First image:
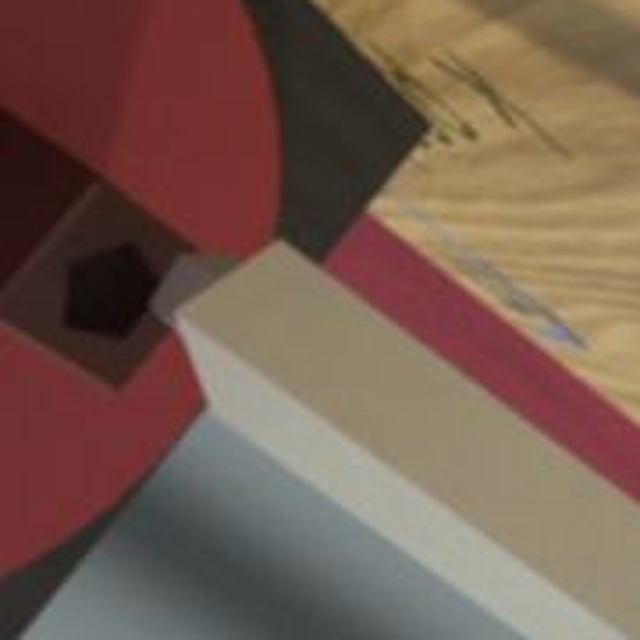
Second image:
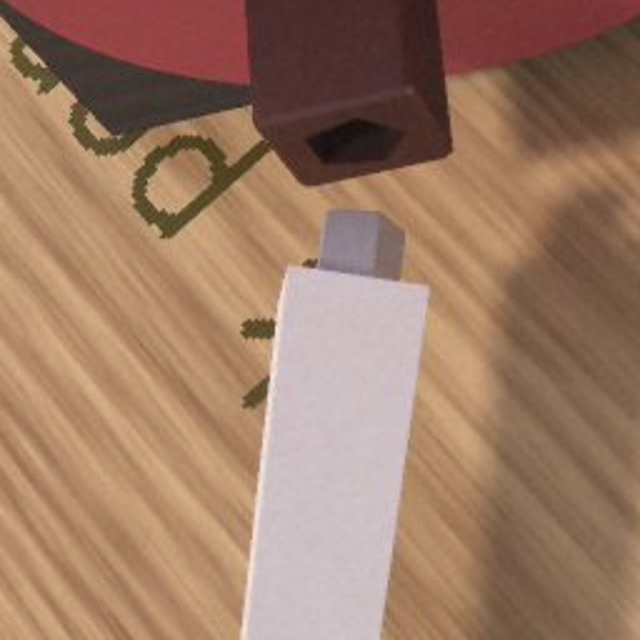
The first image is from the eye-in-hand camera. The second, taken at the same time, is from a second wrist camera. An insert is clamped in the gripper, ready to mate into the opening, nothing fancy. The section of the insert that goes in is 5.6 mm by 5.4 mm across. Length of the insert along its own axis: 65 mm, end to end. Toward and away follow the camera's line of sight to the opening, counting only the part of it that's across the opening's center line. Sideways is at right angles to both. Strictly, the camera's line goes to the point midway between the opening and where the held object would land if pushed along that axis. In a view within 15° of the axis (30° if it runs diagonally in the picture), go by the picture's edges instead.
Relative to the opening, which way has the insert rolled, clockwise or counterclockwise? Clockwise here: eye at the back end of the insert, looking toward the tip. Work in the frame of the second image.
Clockwise

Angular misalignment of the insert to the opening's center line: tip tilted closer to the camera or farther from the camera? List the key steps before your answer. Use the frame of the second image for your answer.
If it were straight, the insert would be seen about 65° from end-on
It's seen about 68° from end-on
Its back end leans 68 - 65 = 3° farther from the camera, so its tip points closer to the camera
=> Closer

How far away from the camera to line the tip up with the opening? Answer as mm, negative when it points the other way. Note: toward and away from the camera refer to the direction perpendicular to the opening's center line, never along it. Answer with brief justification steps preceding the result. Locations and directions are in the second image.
The second image: tip at (360,223), opening at (355,143)
The first image: tip at (190,288), opening at (111,292)
Let g be the gap along the axis, d the offset away from the second image's camera, and s the offset to the right in the second image
s ≈ -0.1 mm
In the second image it looks 5.2 mm out along the axis: 0.89 g + 0.46 d = 5.2
In the first image it looks -3.0 mm across the axis (down is positive): -0.98 d - 0.21 s = -3.0
Solving: g = 4.2 mm, d = 3.1 mm
=> -3.1
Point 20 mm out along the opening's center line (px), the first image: (297,434)
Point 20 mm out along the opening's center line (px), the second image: (382,436)
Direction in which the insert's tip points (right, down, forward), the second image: [0.15, -0.92, 0.35]
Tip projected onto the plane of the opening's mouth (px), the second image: (355,164)
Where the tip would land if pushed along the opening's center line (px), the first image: (154,261)
